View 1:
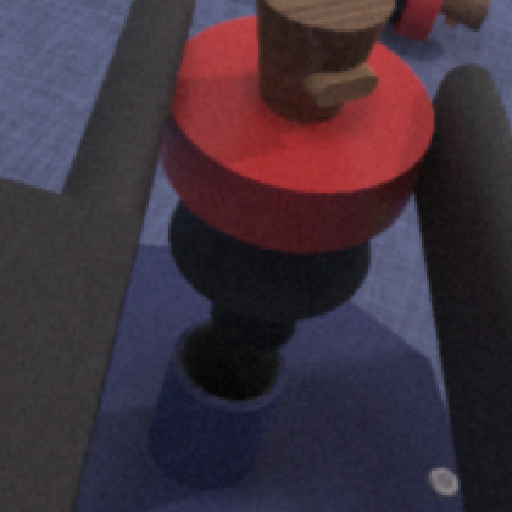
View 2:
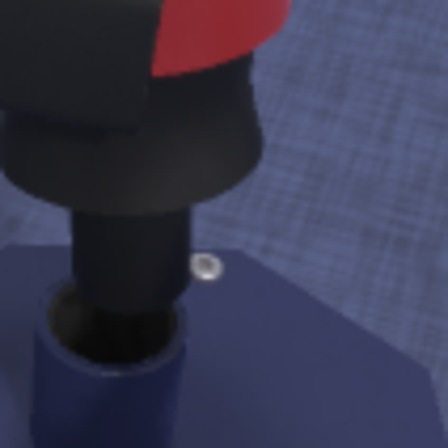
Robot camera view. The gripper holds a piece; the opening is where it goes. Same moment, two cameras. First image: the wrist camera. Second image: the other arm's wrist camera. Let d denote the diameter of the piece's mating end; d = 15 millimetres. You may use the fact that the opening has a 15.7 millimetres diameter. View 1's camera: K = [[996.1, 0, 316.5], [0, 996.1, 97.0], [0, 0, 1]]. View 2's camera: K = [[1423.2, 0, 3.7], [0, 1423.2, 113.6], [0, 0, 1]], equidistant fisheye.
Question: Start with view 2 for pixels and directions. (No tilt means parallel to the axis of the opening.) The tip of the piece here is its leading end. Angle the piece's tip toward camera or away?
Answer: away
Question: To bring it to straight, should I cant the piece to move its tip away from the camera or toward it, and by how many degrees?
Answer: Tip away from the camera, 6°
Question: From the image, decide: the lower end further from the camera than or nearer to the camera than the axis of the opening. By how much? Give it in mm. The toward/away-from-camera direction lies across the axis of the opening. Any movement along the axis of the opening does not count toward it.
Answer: 1.8 mm nearer
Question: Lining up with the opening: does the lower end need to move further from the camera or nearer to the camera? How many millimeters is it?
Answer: 1.8 mm further
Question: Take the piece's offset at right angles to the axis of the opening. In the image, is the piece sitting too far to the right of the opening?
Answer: Yes
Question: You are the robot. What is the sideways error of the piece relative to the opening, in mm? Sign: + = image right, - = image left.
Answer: +2.1 mm
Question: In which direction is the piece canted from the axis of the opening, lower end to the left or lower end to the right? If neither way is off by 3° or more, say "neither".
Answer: right
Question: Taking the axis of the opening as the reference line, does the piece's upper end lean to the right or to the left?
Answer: left
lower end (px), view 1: (253, 318)
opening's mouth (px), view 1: (230, 360)
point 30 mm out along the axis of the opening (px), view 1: (275, 234)
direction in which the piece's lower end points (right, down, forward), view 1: [-0.17, 0.76, 0.63]
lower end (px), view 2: (132, 279)
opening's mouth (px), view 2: (112, 317)
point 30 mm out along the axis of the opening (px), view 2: (129, 136)
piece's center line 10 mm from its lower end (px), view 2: (130, 214)
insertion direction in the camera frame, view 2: [-0.02, 0.80, 0.60]
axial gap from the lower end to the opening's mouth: 8.8 mm
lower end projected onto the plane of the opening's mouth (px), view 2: (127, 329)
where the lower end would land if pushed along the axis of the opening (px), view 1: (241, 353)
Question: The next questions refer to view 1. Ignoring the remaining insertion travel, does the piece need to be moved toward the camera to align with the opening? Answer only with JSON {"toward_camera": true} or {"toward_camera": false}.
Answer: {"toward_camera": true}
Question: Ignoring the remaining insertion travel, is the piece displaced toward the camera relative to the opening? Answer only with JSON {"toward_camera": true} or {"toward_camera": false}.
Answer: {"toward_camera": false}
